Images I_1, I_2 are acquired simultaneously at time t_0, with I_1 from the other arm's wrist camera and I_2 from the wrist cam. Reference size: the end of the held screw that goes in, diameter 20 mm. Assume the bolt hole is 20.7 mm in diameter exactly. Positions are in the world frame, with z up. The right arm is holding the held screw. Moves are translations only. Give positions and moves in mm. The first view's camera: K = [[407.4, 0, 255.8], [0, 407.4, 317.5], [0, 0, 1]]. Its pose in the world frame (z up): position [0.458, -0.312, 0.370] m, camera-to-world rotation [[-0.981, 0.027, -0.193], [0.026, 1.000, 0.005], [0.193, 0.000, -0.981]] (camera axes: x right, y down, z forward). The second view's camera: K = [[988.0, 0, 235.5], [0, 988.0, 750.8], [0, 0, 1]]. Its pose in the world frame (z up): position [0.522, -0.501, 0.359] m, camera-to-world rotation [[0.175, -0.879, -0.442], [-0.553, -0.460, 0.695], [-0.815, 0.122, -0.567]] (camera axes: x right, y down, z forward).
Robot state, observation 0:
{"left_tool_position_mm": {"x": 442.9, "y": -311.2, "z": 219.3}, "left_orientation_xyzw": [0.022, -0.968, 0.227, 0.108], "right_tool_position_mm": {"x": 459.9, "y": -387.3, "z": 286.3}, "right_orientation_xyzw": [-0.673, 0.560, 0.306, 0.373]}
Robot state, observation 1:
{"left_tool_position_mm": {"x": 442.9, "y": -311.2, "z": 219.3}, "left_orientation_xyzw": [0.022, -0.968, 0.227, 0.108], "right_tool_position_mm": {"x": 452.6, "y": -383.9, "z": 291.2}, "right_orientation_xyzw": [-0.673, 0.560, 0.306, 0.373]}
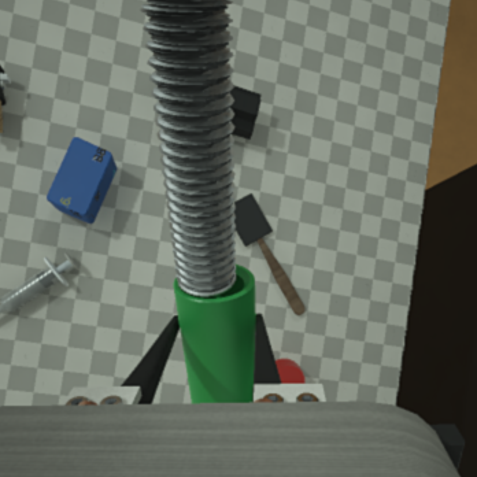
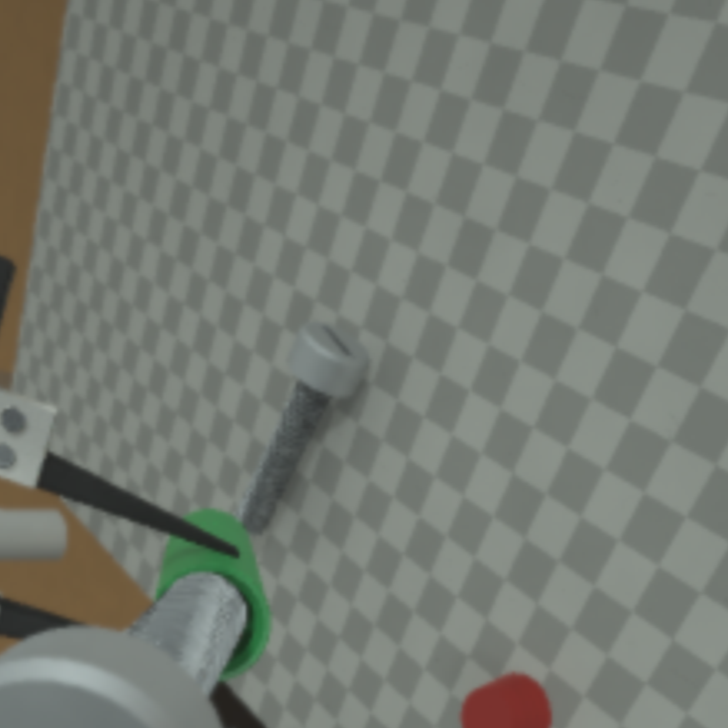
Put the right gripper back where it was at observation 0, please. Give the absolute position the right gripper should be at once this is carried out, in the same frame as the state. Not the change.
{"x": 459.9, "y": -387.3, "z": 286.3}

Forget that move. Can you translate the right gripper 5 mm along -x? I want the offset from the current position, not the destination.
{"x": -5.0, "y": 0.0, "z": 0.0}

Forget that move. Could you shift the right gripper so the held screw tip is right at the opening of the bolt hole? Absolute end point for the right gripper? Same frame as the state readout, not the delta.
{"x": 449.8, "y": -383.9, "z": 288.8}
